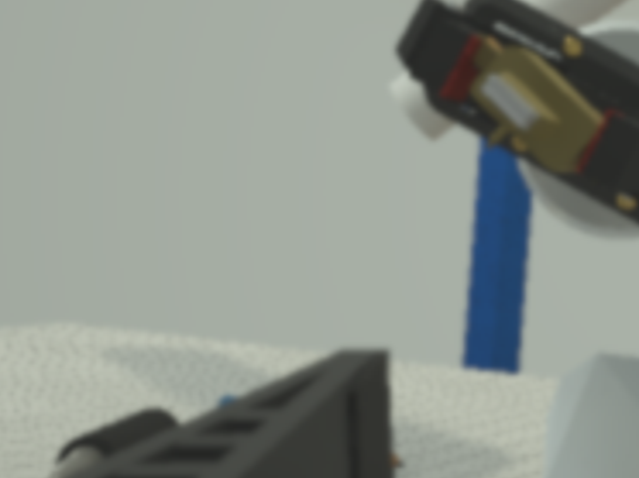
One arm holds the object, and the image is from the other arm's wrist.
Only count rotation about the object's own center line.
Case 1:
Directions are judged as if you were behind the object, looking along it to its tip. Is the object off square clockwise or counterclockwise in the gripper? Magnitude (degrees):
15 degrees counterclockwise
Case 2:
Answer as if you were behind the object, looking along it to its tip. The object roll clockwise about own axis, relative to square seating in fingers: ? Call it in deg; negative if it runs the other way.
-15
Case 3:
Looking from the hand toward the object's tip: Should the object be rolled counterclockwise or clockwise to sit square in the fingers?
Clockwise
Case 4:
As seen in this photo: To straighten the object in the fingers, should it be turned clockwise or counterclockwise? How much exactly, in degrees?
15 degrees counterclockwise
